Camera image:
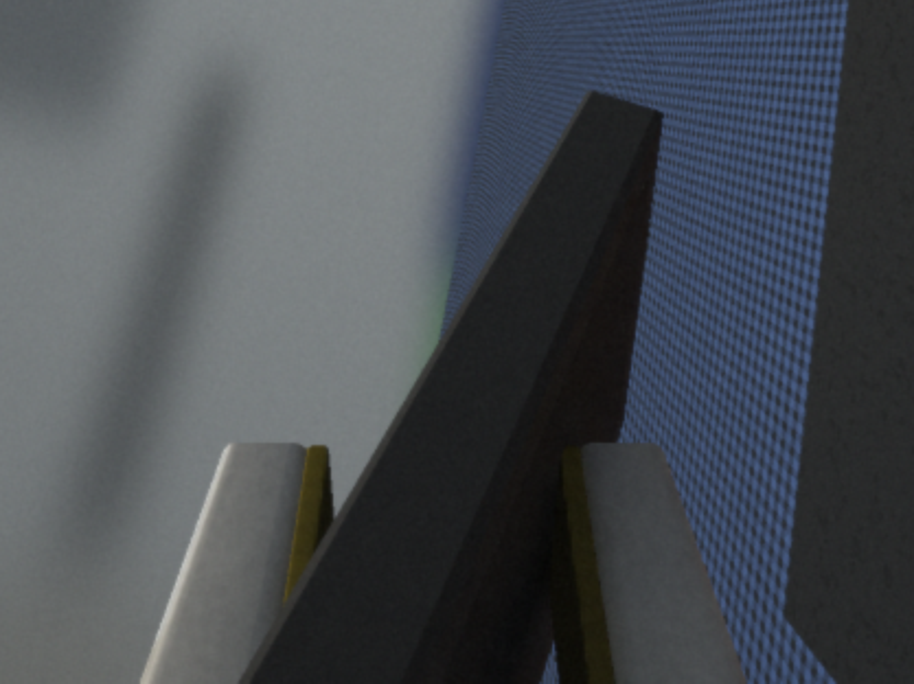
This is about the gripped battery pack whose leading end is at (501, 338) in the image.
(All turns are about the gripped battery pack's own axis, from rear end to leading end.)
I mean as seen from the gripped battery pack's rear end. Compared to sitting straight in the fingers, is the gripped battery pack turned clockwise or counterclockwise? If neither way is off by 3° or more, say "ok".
Counterclockwise
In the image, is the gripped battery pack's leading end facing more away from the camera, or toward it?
Toward
